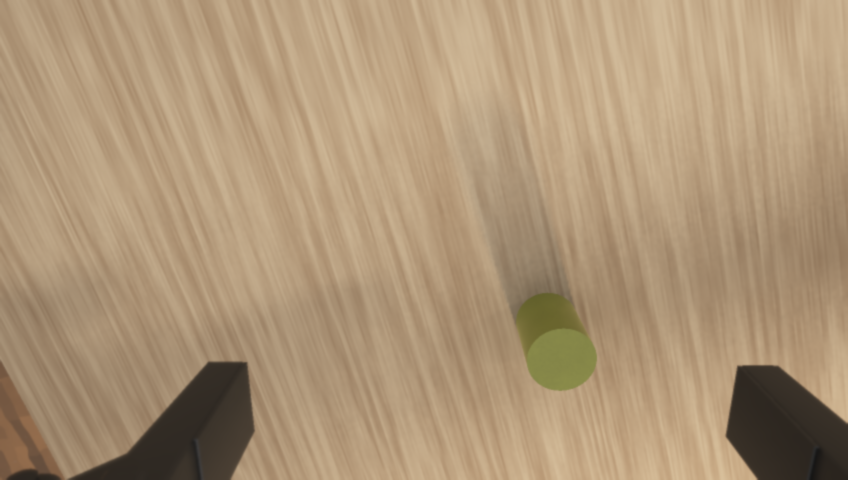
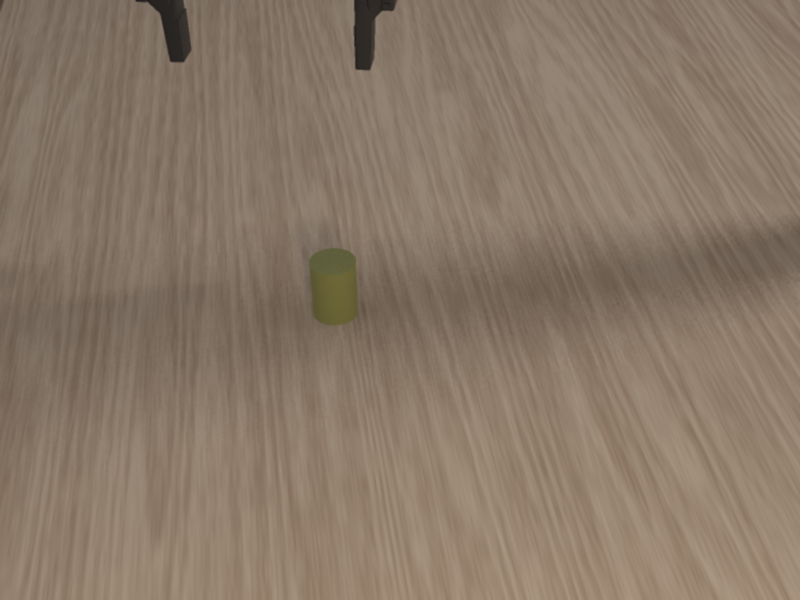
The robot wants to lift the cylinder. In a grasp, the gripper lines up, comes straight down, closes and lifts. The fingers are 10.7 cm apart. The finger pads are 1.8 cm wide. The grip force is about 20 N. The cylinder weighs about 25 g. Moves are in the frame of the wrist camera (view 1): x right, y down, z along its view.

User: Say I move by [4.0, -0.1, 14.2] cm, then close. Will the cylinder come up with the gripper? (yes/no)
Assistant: yes

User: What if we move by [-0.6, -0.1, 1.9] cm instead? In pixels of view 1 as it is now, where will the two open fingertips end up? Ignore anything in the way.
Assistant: [248, 372] and [666, 375]

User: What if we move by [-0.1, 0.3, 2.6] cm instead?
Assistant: [275, 380] and [674, 384]
